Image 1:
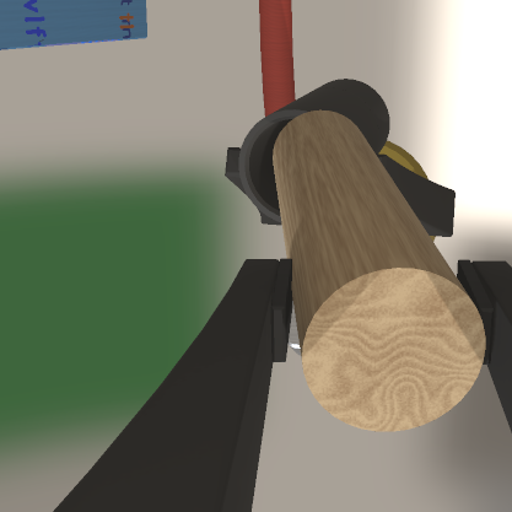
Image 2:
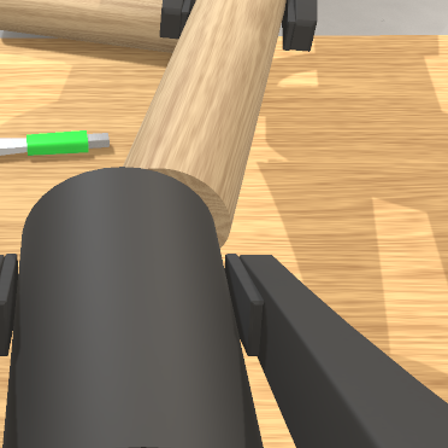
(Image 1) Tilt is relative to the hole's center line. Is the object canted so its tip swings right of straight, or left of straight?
Left
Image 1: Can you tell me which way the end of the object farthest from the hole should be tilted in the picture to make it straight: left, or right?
Left
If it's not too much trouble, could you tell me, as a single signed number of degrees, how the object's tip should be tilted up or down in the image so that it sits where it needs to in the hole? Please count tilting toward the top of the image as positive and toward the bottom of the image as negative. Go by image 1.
-3°
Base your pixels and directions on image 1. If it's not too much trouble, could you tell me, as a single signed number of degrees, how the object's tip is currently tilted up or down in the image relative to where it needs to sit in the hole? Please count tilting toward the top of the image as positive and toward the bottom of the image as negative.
+3°
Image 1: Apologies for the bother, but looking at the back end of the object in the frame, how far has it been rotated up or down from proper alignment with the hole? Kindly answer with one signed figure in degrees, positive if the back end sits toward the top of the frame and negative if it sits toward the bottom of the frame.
-3°
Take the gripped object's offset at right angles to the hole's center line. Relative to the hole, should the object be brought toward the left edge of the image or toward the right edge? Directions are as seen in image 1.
It should be brought toward the left edge.
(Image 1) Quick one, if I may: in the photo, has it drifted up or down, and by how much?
Up, 8.7 mm
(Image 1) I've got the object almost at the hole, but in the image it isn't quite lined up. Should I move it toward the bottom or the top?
bottom
